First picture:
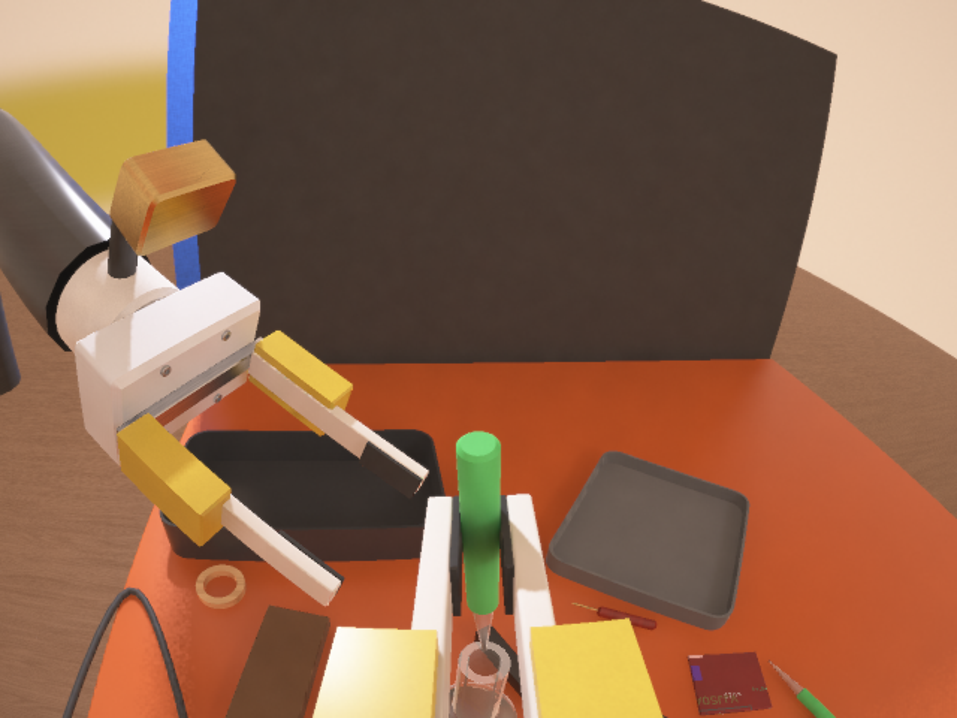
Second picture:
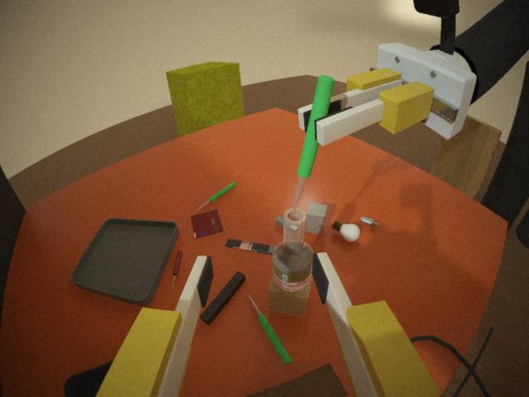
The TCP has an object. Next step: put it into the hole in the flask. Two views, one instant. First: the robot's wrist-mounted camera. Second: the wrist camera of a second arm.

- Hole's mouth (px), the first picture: (484, 661)
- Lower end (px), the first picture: (484, 650)
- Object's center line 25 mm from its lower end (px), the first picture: (483, 617)
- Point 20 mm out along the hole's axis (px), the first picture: (490, 631)
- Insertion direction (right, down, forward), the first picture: [-0.09, 0.89, 0.44]
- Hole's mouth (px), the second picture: (295, 215)
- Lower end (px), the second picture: (293, 212)
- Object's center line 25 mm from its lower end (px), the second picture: (300, 186)
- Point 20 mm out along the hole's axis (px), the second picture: (295, 195)
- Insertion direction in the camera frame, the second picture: [0.07, 0.79, 0.61]
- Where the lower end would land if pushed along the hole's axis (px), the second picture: (293, 216)
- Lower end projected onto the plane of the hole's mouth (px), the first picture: (482, 657)
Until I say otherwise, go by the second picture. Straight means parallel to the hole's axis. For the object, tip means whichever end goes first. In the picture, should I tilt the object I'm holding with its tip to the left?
No
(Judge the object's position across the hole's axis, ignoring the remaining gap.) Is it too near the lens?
Yes
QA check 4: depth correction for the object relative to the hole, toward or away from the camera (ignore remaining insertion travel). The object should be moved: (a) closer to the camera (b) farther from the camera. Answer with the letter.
b
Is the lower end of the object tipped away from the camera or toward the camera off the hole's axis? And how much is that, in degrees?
Away, 1.2°
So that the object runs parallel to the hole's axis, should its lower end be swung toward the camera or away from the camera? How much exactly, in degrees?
Toward, 1.2°
